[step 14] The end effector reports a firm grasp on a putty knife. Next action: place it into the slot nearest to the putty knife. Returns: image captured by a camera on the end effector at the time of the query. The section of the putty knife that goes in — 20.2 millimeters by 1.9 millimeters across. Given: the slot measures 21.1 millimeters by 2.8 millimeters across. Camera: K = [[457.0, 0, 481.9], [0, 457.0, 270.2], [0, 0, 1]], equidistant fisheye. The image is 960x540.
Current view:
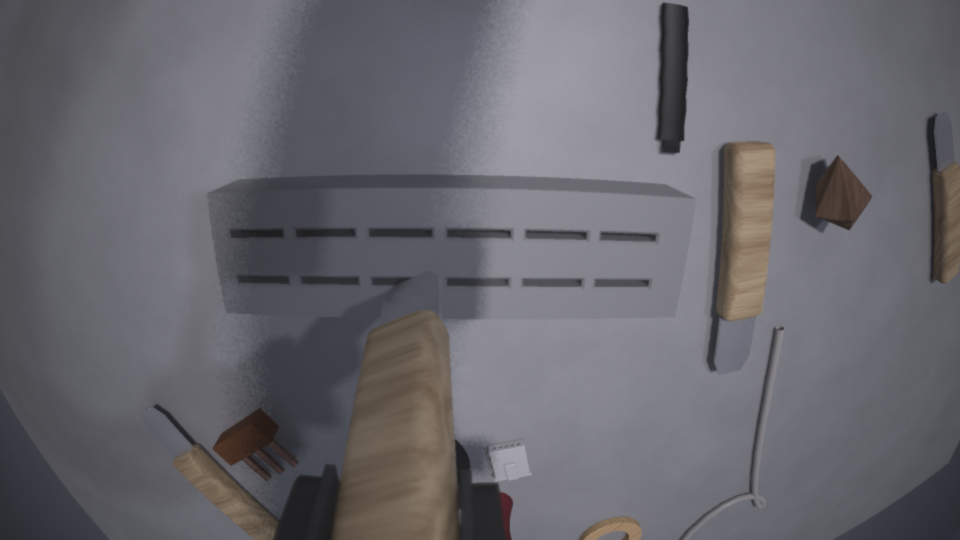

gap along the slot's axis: 0.2 mm
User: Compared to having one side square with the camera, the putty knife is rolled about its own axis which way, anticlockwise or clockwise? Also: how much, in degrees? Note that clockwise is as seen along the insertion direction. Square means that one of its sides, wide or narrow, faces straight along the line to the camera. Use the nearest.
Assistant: 32° anticlockwise
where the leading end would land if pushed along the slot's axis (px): [413, 278]
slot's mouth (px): [401, 282]
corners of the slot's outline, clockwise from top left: [371, 278], [432, 279], [432, 286], [371, 286]
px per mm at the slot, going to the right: 2.9
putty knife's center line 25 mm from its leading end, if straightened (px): [405, 311]
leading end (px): [413, 279]
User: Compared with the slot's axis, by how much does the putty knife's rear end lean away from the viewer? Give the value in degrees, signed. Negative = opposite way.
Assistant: 5
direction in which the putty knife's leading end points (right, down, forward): [-0.09, -0.46, 0.88]
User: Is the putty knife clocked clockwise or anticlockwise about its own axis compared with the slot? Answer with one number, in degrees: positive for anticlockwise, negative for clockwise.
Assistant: 25
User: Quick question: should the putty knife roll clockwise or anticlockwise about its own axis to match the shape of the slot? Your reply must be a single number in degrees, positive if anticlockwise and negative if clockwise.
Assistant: -25
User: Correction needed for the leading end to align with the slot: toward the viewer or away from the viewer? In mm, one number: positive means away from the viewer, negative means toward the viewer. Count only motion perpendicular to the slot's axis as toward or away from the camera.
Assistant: 2.6
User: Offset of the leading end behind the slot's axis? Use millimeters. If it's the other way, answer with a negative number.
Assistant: -2.6
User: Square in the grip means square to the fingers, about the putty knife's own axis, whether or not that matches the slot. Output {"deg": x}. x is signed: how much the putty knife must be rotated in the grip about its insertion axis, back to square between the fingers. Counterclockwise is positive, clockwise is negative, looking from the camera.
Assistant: {"deg": -25}
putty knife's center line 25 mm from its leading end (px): [409, 319]
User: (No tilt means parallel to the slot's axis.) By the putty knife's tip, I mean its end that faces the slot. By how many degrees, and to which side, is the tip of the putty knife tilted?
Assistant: 4° to the left
